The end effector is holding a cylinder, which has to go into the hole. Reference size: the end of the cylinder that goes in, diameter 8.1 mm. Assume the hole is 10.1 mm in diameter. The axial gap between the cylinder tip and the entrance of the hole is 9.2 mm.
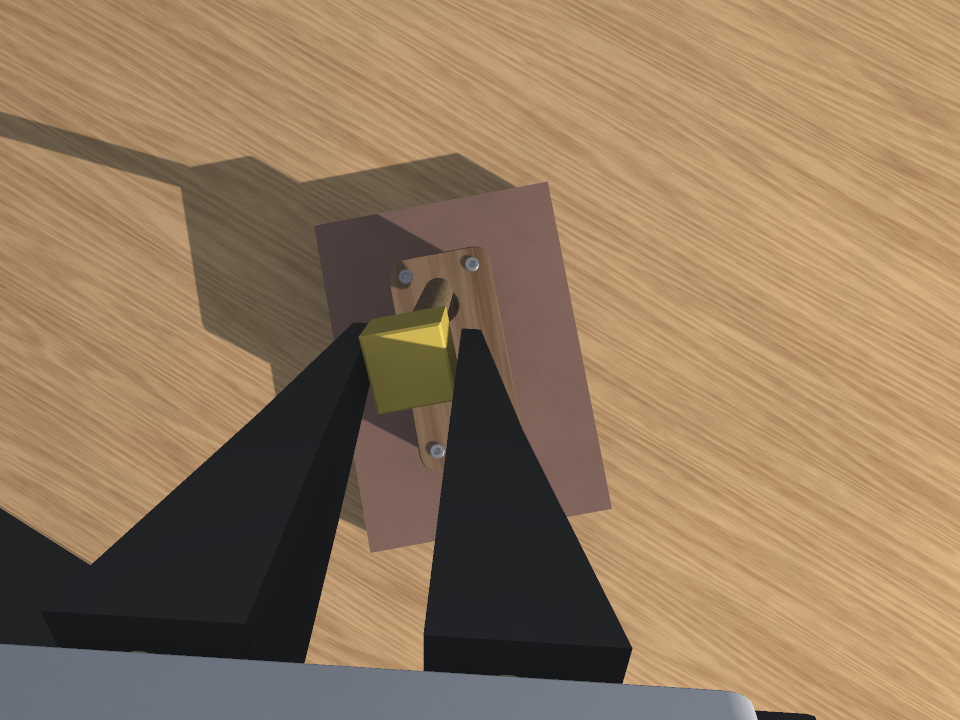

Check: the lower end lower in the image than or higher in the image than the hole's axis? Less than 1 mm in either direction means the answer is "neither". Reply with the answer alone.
higher
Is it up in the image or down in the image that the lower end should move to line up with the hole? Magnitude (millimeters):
2.5 mm down
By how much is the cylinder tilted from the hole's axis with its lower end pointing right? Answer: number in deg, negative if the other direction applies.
0
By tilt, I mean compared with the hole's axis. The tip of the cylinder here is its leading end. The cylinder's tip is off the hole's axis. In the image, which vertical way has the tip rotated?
Up
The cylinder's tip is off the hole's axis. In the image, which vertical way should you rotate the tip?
Down
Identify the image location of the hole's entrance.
(441, 305)
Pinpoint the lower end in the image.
(438, 291)
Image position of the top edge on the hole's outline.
(441, 288)
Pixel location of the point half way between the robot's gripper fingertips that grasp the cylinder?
(417, 343)
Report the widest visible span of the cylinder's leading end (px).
29
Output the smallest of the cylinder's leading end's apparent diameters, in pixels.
28
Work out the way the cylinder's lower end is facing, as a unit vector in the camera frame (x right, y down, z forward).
[0.03, -0.29, 0.96]
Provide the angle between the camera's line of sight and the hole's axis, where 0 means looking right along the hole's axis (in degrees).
9
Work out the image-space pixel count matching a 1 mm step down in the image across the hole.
3.3
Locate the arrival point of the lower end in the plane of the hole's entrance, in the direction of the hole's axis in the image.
(440, 296)
